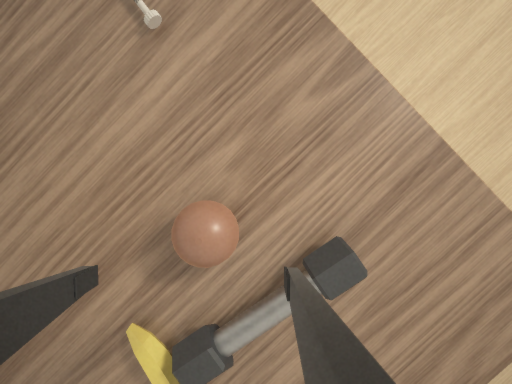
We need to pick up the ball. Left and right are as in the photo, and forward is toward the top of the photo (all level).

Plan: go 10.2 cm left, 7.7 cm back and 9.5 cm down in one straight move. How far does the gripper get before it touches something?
All the way
